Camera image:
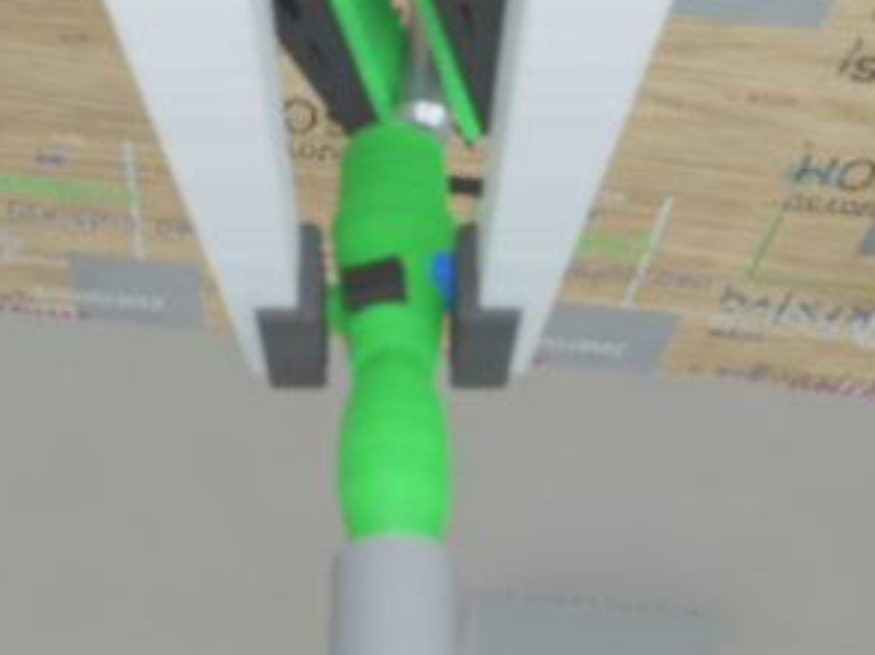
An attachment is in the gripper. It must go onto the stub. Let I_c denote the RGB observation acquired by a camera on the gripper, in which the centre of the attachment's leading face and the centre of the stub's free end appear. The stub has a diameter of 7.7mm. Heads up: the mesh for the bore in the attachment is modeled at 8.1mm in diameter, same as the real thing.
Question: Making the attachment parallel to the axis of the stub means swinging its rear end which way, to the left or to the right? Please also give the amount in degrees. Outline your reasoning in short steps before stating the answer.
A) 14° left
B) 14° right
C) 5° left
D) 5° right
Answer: Leading end at (392,163)
50 mm back along its center line: (393,512)
If it were straight, that would be at (349,511)
The difference has a component of 43.9 px to the right
At about 10.41 px/mm, that's 43.9 / 10.41 = 4.2 mm
Its rear end leans asin(4.2 / 50) = 5° that way, so its leading end points to the left
So: C
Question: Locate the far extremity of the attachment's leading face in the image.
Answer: (388,203)
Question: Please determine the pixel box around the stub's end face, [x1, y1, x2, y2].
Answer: [401, 120, 439, 149]
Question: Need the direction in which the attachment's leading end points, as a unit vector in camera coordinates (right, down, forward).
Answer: [0.00, -0.76, 0.65]
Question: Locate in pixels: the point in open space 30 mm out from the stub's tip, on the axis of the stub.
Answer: (401,314)
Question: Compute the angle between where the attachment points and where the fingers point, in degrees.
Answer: 74
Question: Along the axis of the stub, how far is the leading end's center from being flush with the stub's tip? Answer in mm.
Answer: 6.0 mm
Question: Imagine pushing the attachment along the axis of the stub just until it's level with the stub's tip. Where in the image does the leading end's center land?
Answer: (396,131)
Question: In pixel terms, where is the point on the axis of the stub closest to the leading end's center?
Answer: (417,166)
